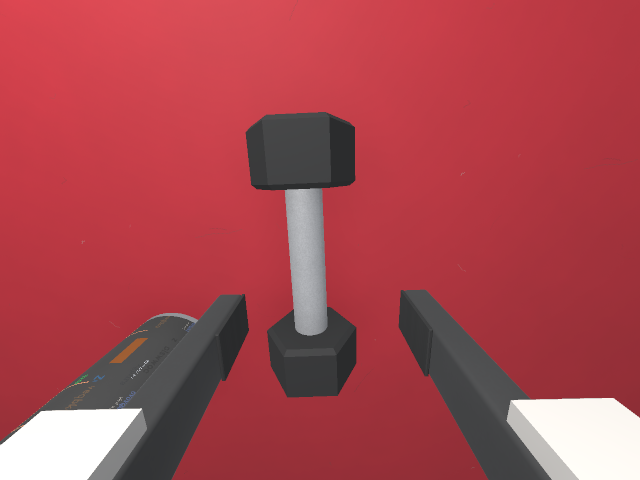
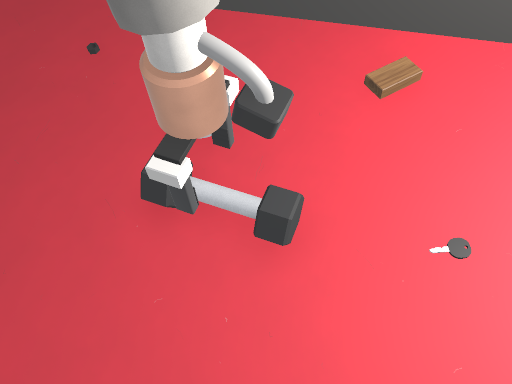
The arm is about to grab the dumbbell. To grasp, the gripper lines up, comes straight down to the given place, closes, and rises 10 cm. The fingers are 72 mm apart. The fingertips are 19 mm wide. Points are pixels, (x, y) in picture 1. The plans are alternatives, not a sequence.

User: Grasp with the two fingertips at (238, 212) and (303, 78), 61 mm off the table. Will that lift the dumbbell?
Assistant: No

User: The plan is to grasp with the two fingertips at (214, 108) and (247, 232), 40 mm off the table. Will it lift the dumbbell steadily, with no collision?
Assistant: No.

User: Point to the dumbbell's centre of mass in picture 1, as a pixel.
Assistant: (307, 261)
